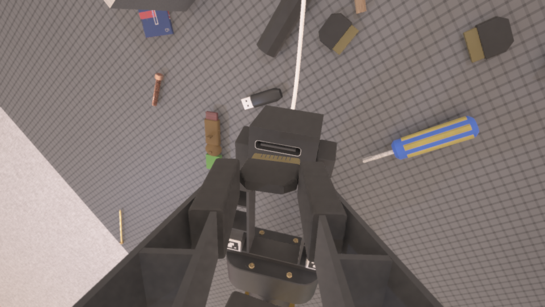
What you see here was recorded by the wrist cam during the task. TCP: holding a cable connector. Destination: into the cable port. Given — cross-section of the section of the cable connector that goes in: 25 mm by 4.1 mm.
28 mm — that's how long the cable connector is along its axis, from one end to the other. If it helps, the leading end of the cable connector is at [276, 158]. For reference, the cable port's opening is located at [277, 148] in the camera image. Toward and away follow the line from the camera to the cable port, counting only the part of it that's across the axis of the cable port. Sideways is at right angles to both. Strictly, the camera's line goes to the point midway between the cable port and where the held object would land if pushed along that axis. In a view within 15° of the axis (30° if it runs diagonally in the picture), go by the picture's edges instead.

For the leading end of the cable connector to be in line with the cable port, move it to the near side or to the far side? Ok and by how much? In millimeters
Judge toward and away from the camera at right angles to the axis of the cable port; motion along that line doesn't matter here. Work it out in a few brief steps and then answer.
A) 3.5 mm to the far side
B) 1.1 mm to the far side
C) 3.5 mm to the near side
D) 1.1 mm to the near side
Leading end at [276, 158], cable port at [277, 148]
Gap along the axis ≈ 9.6 mm
Pushed straight in, it lands at [279, 151]
Its miss has a component of 1.7 px to the far side
Scale that way ≈ 1.58 px/mm
Offset = 1.7 / 1.58 = 1.1 mm
Answer: D
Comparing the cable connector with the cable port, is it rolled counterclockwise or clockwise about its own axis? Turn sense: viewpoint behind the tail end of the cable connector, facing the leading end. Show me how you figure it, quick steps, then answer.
Across its leading end, its midline runs from [253, 156] to [300, 161]
Matched to the cable port, that would run from [253, 154] to [299, 163]
So it's rolled about 4° counterclockwise
Answer: counterclockwise
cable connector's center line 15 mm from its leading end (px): [270, 173]
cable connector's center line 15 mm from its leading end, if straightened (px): [270, 173]
